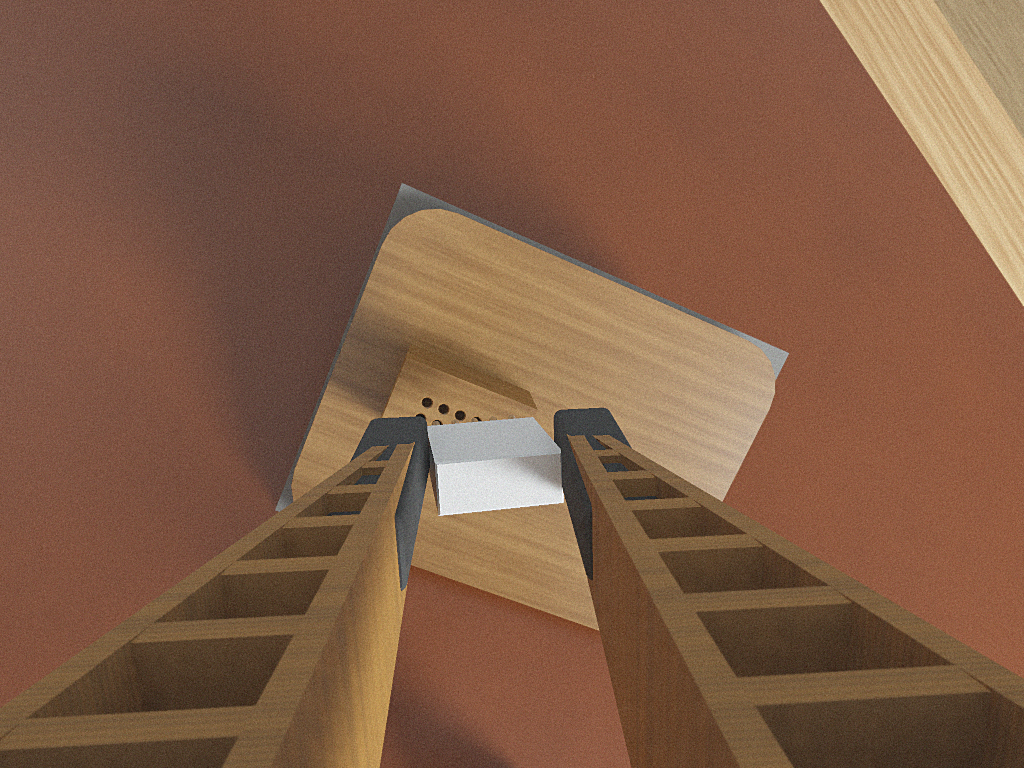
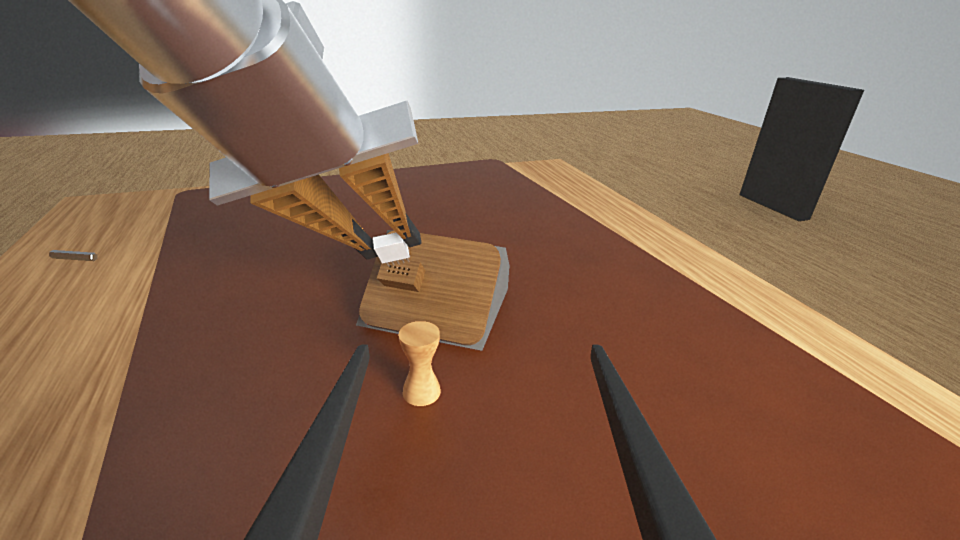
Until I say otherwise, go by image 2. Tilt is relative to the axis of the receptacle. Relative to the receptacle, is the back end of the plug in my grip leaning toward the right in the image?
Yes
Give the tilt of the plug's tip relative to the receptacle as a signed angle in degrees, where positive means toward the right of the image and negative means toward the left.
-5°
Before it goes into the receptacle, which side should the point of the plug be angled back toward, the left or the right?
It should be angled back toward the right.
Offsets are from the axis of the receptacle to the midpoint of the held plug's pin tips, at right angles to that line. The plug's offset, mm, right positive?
2.9 mm
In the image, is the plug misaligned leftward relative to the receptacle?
No
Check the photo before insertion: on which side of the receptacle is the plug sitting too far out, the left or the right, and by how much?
The right, 2.9 mm
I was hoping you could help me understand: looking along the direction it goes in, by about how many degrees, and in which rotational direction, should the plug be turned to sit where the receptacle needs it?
26° clockwise
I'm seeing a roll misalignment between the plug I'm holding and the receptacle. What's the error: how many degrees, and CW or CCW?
26° CCW
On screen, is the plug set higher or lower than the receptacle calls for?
higher
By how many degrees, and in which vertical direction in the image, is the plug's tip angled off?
3° down
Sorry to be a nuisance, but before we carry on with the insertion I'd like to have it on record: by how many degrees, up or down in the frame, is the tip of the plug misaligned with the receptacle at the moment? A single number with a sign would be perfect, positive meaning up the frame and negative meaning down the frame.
-3°
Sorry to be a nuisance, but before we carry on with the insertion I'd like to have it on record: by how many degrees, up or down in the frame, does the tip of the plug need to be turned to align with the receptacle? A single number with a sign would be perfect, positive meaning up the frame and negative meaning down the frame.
+3°
